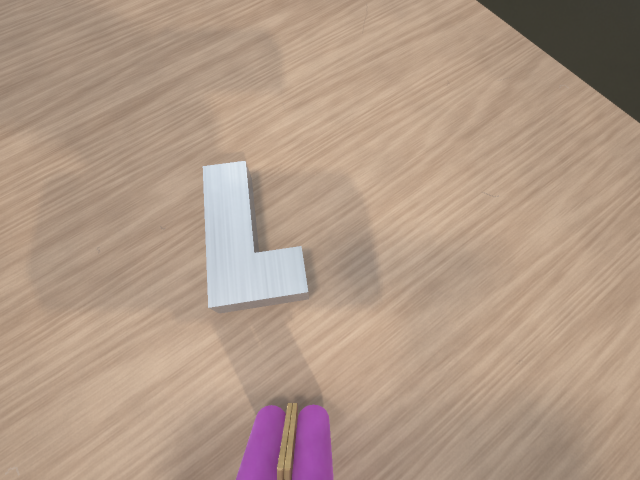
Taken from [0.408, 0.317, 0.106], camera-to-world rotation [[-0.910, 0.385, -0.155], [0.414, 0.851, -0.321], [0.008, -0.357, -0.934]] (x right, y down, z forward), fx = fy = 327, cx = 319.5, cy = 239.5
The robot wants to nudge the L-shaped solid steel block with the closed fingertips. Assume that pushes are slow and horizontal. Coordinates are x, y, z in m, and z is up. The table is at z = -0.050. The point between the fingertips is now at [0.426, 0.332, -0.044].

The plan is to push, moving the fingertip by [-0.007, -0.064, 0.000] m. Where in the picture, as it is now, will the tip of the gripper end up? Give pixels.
[252, 273]

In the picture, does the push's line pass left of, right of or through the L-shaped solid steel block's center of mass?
Through it

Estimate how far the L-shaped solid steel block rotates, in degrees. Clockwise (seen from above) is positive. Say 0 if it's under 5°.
0

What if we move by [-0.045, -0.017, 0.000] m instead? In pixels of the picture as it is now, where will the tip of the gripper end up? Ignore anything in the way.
[371, 333]

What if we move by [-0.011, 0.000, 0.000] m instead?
[316, 407]

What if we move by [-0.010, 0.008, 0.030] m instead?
[325, 445]

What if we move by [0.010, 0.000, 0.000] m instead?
[270, 431]
